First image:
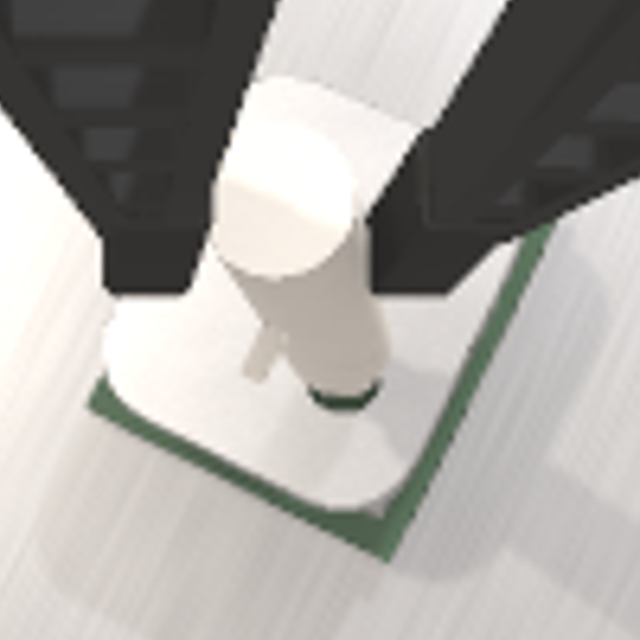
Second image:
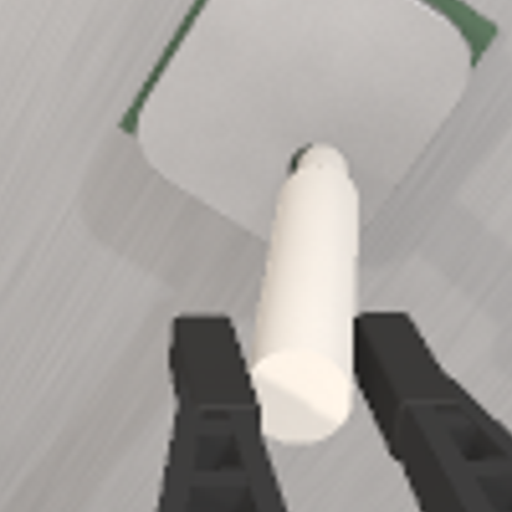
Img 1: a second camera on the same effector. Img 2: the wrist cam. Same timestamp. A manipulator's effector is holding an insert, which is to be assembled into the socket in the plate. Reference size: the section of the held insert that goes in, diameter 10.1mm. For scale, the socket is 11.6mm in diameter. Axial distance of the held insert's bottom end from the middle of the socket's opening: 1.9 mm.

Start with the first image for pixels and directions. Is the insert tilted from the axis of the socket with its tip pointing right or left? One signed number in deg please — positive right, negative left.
0
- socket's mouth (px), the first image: (343, 375)
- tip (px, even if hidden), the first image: (348, 363)
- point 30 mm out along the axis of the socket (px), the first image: (324, 331)
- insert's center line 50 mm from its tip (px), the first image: (314, 286)
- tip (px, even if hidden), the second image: (322, 169)
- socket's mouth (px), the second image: (317, 172)
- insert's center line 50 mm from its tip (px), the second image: (310, 280)
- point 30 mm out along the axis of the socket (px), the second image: (310, 229)
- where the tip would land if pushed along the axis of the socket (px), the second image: (322, 165)
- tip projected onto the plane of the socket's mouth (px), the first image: (349, 365)
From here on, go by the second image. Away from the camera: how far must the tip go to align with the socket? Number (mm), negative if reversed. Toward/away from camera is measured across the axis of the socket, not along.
+1
